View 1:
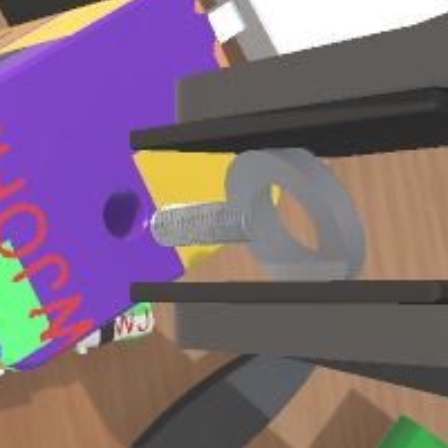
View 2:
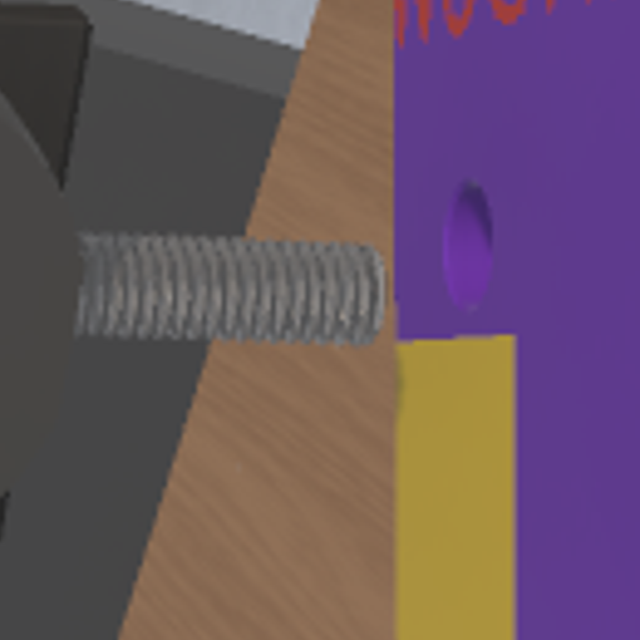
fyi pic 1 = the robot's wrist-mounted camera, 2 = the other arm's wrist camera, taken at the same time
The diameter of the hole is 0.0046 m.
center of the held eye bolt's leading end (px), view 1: (167, 225)
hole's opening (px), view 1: (125, 215)
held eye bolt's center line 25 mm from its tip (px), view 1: (340, 215)
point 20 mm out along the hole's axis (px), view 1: (258, 202)
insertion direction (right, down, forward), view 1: [-0.37, 0.04, 0.93]
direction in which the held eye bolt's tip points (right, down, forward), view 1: [-0.35, 0.02, 0.94]
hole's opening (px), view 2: (467, 245)
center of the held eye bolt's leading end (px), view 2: (369, 295)
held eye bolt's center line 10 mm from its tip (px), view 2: (113, 284)
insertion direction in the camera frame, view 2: [0.98, 0.00, 0.21]
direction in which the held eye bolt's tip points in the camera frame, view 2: [0.98, 0.03, 0.21]
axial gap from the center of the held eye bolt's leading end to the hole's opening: 3.0 mm
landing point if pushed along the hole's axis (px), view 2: (445, 295)
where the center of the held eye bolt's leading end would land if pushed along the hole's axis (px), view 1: (149, 227)

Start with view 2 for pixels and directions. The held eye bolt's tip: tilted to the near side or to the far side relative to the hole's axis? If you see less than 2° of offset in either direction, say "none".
none

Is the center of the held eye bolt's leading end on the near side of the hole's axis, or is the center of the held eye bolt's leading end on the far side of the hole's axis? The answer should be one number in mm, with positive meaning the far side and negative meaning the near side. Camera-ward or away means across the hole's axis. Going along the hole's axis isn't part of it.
2.2

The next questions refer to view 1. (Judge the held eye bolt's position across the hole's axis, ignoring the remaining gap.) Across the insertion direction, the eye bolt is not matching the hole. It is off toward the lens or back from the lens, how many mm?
Back from the lens, 2.5 mm.

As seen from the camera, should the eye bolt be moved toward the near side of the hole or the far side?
near
